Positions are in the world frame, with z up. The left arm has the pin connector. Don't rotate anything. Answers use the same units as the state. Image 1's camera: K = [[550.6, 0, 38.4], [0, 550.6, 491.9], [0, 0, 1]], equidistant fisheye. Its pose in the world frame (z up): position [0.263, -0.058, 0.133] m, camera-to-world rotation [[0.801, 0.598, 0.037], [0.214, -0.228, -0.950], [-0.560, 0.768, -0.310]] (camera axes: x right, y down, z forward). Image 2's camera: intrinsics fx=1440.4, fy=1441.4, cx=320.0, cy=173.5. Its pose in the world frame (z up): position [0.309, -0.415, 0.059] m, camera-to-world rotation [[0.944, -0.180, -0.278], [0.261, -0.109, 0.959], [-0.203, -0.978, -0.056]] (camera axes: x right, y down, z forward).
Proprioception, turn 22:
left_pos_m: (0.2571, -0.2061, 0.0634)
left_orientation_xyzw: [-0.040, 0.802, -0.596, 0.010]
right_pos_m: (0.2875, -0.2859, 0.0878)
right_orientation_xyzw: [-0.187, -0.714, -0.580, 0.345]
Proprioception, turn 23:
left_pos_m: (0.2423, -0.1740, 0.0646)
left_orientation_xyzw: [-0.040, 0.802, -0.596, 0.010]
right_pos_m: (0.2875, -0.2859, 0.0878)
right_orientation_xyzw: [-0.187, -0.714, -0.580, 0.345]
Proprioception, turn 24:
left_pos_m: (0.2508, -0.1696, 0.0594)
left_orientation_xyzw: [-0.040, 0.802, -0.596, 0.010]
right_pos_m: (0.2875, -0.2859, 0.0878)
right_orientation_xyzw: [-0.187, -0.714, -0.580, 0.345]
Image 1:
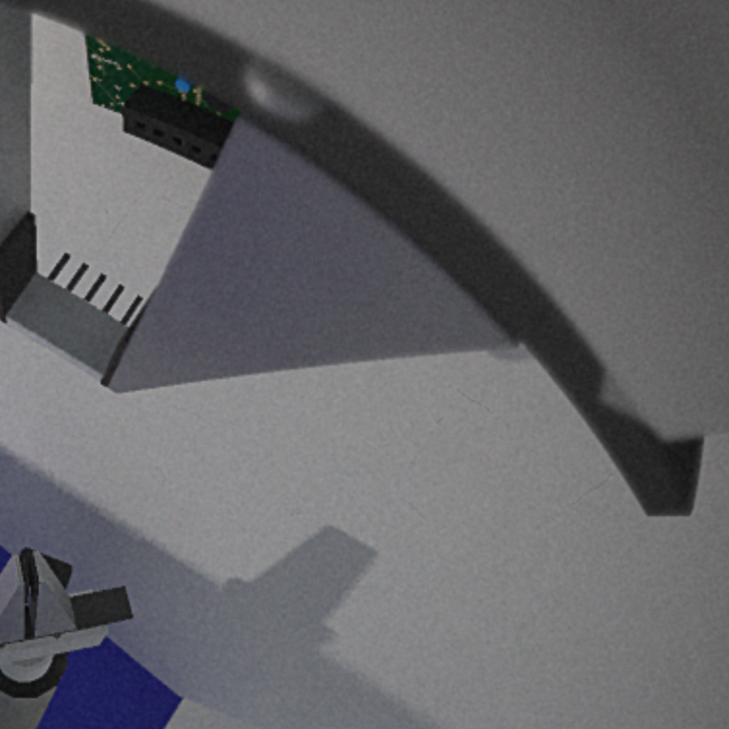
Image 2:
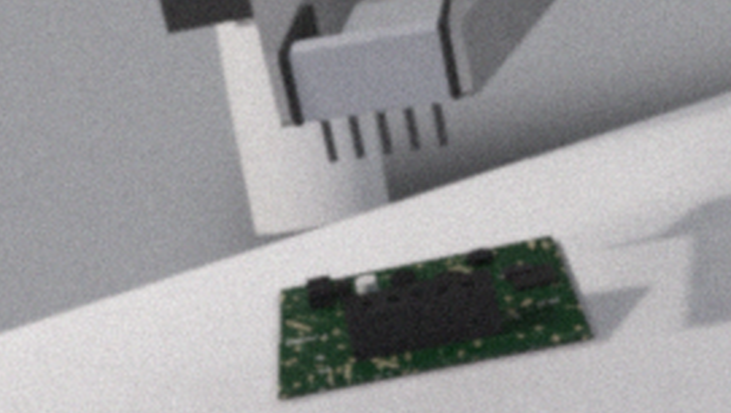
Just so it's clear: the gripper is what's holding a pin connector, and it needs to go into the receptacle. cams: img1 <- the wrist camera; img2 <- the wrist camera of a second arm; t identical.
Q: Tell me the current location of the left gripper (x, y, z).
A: (0.2508, -0.1696, 0.0594)
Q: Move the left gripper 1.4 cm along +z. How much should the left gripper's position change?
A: (0.0000, 0.0000, 0.0140)
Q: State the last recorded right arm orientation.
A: [-0.187, -0.714, -0.580, 0.345]
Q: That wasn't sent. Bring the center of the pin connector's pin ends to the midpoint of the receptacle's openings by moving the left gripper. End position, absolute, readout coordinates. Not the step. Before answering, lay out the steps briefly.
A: Now at (0.2508, -0.1696, 0.0594)
Move by (-0.0056, 0.0244, -0.0298)
x: 0.2508 - 0.0056 = 0.2452
y: -0.1696 + 0.0244 = -0.1452
z: 0.0594 - 0.0298 = 0.0296
Final answer: (0.2452, -0.1452, 0.0296)
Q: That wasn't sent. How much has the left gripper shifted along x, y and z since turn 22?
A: (-0.0063, 0.0365, -0.0040)
